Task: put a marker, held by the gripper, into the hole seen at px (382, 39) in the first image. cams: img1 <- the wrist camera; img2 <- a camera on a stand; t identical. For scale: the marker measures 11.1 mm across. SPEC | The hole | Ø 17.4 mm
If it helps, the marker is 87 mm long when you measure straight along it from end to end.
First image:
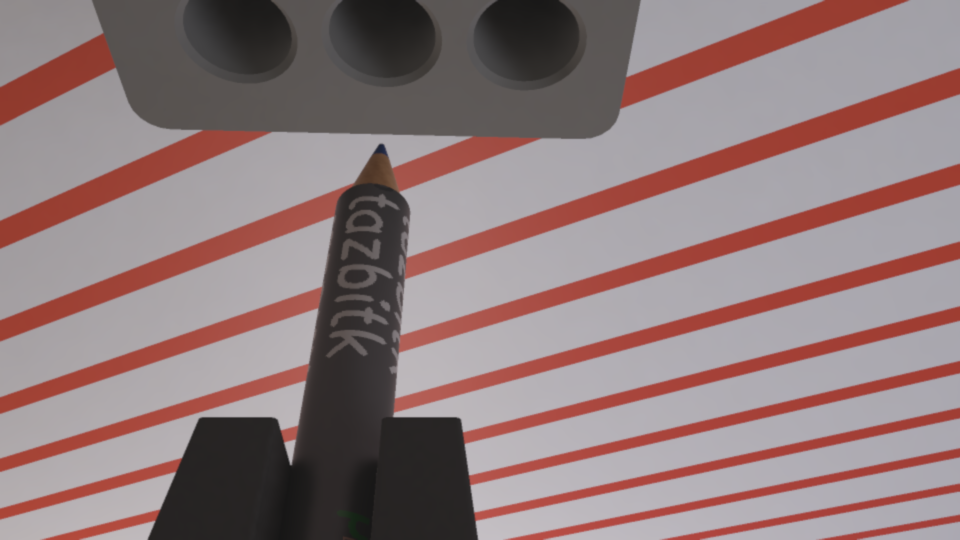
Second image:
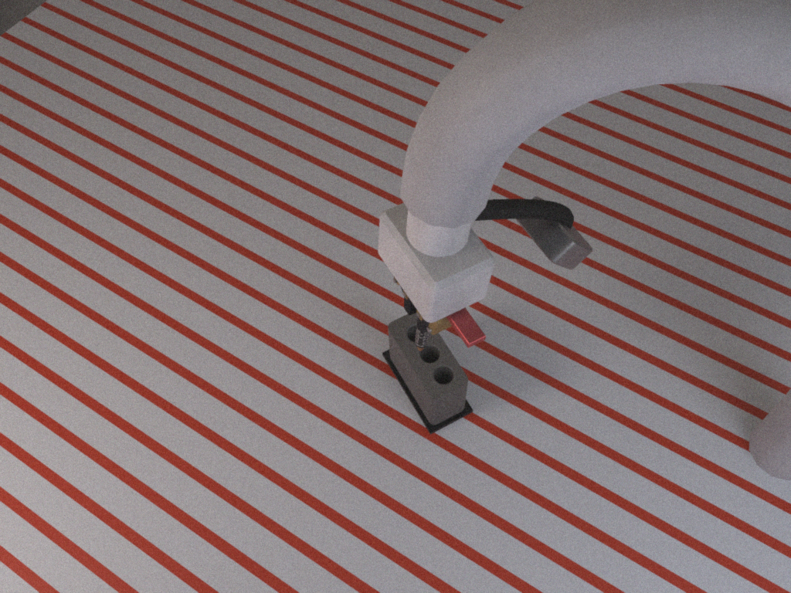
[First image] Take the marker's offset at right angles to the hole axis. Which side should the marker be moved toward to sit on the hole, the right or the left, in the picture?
left

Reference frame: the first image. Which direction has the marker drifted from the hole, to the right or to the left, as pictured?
It has drifted to the right.

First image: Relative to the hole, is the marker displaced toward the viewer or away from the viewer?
Away from the viewer

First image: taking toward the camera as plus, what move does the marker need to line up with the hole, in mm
+10.4 mm

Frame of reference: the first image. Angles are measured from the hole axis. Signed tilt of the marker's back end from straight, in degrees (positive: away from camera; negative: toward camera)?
-5°
